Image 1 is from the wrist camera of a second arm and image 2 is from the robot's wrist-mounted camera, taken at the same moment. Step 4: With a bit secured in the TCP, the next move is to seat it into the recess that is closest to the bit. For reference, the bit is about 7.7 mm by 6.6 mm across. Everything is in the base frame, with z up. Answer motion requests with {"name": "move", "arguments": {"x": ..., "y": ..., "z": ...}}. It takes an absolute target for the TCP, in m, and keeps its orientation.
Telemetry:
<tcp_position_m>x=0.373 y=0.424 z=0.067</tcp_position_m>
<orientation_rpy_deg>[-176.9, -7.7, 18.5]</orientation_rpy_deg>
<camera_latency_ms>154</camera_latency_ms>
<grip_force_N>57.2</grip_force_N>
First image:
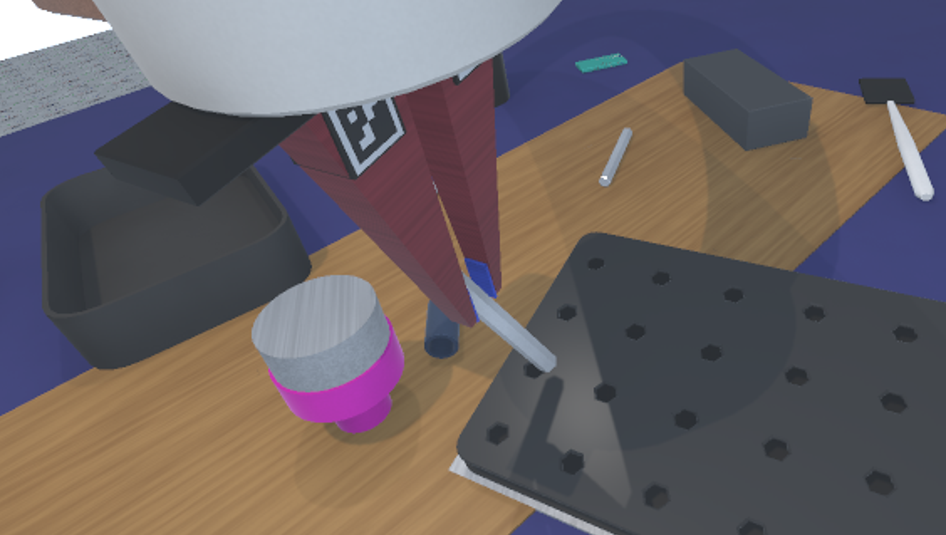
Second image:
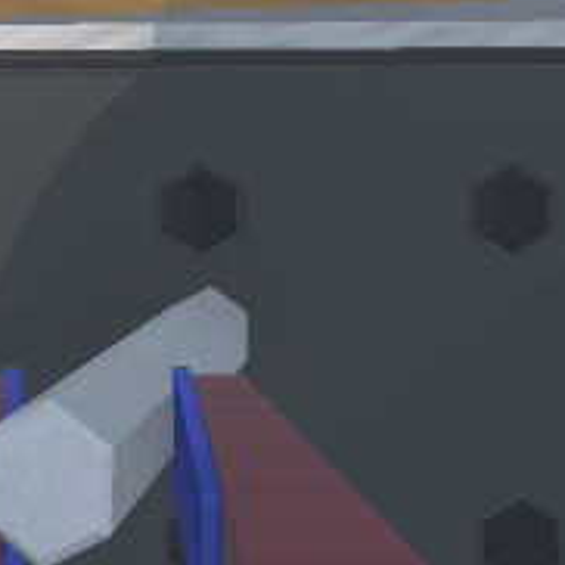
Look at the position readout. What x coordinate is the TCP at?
0.373 m
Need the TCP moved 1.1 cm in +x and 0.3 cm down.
{"name": "move", "arguments": {"x": 0.384, "y": 0.424, "z": 0.064}}
